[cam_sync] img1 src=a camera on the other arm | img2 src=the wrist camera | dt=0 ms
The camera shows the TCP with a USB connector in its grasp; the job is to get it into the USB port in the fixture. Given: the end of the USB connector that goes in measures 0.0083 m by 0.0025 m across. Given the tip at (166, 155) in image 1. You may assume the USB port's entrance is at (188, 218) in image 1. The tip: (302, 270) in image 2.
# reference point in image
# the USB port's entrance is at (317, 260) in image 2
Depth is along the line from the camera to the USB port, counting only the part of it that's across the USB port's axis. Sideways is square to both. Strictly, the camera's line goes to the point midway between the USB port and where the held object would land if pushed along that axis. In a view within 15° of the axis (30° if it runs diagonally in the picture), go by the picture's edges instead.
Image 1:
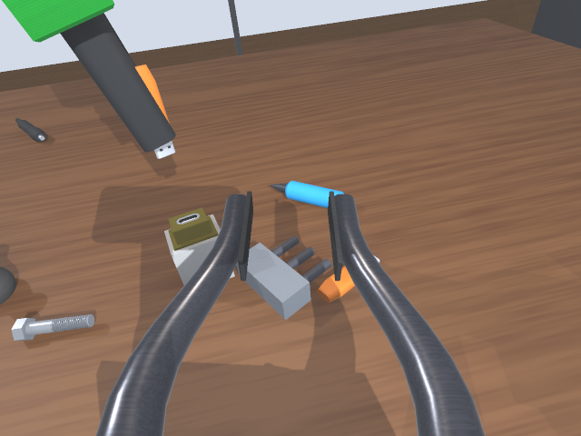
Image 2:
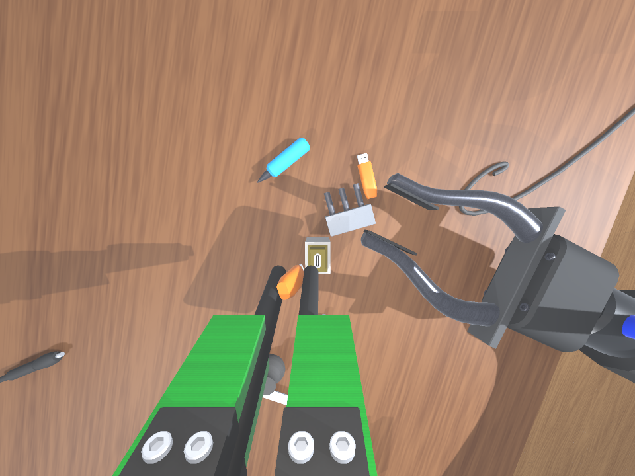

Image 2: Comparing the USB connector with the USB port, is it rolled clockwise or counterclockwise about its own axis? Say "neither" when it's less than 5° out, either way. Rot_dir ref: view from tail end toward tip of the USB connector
counterclockwise

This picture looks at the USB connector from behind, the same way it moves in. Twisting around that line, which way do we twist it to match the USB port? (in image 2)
Clockwise.

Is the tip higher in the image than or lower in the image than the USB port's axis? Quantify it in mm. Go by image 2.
higher, 0.5 mm

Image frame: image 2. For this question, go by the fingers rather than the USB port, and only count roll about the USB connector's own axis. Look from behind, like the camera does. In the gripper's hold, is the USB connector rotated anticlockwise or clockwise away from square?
It's rotated anticlockwise by 19 degrees.

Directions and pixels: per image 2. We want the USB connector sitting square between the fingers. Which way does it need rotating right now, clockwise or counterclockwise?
It needs rotating clockwise, by 19°.

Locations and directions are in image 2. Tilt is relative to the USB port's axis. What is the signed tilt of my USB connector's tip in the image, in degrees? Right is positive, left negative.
10°

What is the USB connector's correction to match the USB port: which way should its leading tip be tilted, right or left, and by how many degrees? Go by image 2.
Left, 10 degrees
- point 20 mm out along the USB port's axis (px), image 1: (175, 182)
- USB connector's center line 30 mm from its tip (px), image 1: (140, 82)
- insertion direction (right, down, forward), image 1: [0.09, 0.76, 0.64]
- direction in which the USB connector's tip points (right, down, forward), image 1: [0.16, 0.85, 0.51]
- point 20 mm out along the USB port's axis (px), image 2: (317, 268)
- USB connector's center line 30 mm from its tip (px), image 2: (286, 287)
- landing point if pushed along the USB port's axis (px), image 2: (305, 260)
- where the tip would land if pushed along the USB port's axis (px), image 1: (185, 208)

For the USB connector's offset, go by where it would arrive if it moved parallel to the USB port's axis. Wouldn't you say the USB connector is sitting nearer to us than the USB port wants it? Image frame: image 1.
No
